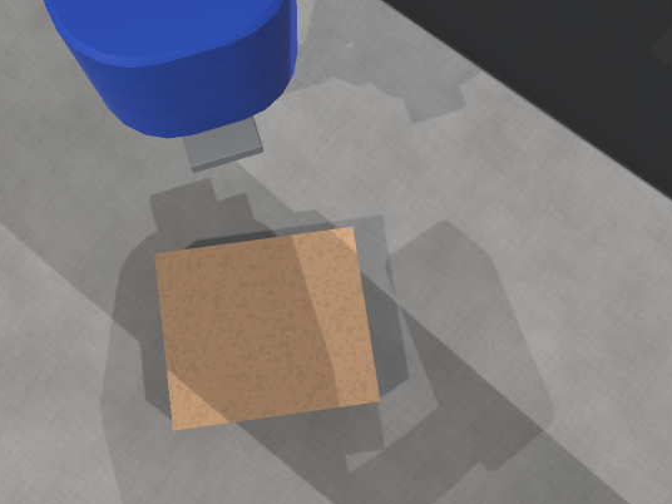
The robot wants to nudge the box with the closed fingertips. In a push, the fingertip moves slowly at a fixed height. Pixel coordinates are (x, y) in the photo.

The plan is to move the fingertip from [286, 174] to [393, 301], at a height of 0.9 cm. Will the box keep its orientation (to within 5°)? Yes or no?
No
